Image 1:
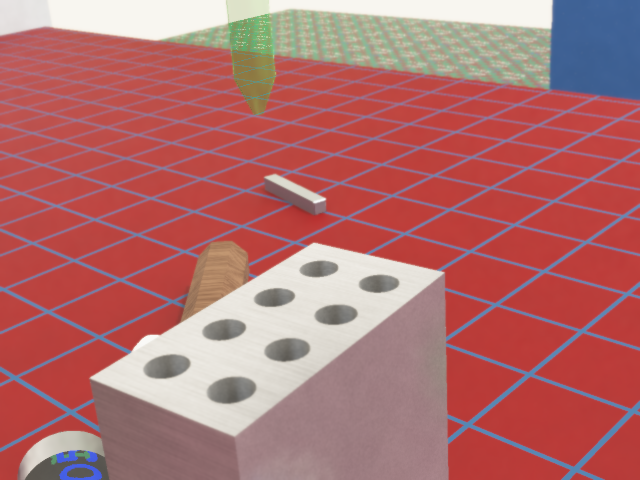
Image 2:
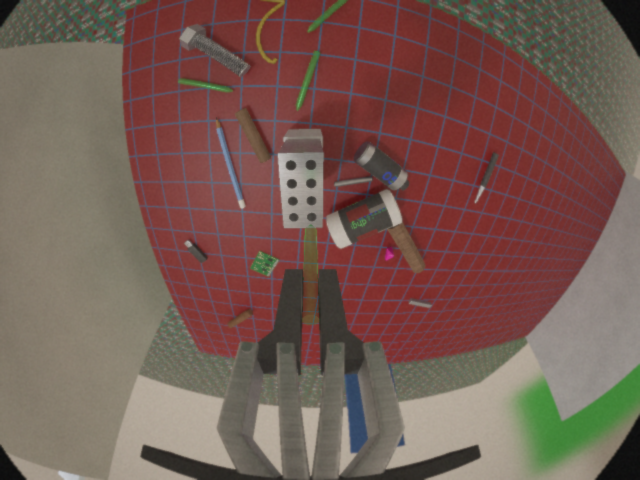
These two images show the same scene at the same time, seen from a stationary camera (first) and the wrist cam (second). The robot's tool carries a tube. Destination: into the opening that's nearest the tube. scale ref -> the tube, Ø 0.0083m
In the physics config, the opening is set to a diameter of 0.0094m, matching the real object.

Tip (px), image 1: (258, 113)
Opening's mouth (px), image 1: (274, 297)
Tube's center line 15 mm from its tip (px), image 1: (251, 39)
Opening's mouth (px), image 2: (311, 200)
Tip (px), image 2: (310, 225)
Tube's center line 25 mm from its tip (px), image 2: (310, 245)
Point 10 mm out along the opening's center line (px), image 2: (311, 205)
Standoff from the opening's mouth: 42.1 mm
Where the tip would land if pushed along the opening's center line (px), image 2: (310, 200)
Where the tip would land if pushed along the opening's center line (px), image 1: (276, 298)
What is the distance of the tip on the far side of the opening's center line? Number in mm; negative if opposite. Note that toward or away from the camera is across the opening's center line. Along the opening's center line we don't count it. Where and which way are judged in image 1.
-0.5
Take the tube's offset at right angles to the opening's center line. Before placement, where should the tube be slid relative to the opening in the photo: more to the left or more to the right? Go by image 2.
It should be slid more to the right.
